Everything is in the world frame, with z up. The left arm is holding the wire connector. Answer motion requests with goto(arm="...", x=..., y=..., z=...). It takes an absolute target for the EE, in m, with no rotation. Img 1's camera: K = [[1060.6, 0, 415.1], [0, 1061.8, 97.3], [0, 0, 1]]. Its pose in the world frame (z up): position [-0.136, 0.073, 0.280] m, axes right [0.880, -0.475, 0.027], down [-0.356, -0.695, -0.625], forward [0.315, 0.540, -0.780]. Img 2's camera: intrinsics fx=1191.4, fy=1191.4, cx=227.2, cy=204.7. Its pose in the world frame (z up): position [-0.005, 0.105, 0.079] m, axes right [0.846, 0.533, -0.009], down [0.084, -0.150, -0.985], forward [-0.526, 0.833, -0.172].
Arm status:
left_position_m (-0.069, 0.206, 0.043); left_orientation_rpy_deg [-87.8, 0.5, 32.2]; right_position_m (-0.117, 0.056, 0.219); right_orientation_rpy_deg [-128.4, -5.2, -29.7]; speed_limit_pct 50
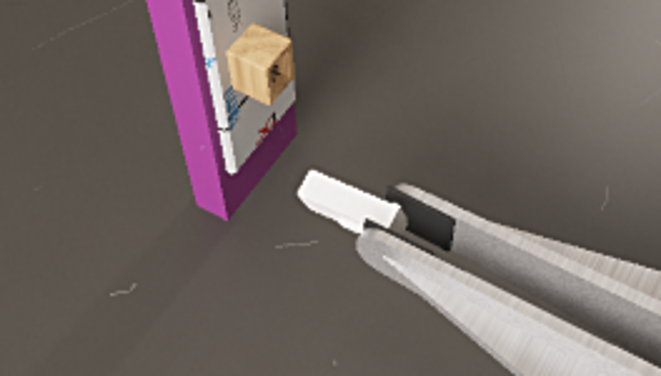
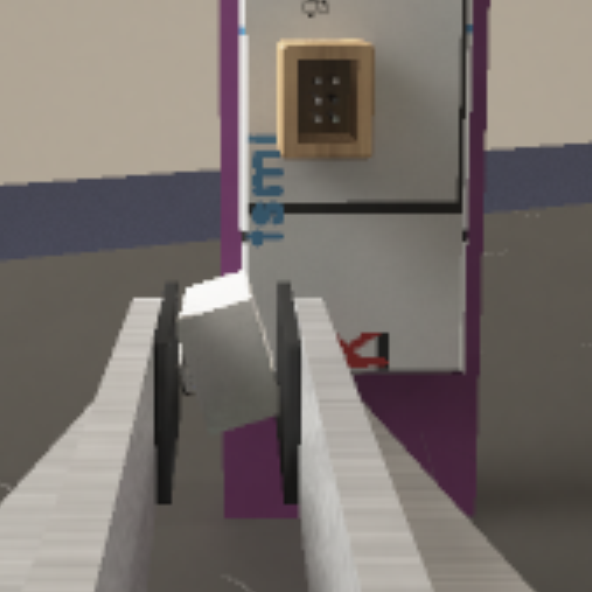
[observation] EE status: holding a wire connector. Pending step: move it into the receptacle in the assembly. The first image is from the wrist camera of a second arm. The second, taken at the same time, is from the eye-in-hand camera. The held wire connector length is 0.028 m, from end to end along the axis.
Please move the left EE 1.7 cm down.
goto(arm="left", x=-0.069, y=0.206, z=0.026)

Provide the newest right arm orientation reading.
[-128.4, -5.2, -29.7]
